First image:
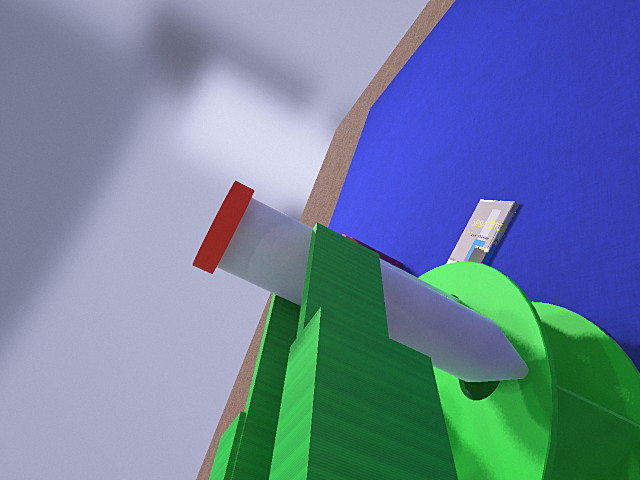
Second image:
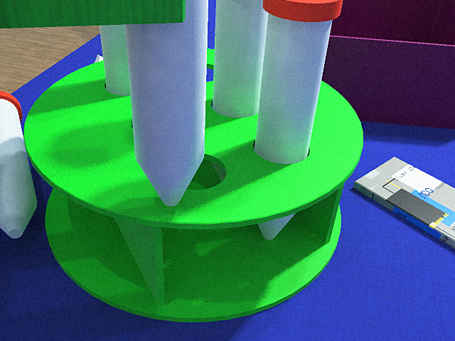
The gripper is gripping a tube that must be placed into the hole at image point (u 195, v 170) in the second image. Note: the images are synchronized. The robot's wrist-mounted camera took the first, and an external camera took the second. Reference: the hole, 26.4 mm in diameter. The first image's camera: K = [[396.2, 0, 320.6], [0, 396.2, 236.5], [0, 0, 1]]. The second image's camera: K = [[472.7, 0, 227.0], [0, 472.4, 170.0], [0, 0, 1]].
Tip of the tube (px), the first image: (521, 370)
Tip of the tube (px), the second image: (171, 201)
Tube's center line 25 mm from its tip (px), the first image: (470, 346)
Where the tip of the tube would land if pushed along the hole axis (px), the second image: (171, 201)
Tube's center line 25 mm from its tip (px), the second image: (169, 147)
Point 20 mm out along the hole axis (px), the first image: (442, 352)
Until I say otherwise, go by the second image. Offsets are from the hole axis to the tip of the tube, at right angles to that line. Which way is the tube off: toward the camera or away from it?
Toward the camera, 20.1 mm.
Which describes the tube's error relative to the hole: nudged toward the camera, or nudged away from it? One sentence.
It's nudged toward the camera.
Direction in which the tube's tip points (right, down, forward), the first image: [0.87, 0.44, 0.22]
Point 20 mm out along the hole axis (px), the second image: (196, 130)
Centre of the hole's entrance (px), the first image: (479, 369)
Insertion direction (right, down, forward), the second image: [-0.05, 0.80, 0.59]
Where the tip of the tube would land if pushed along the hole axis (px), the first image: (521, 371)
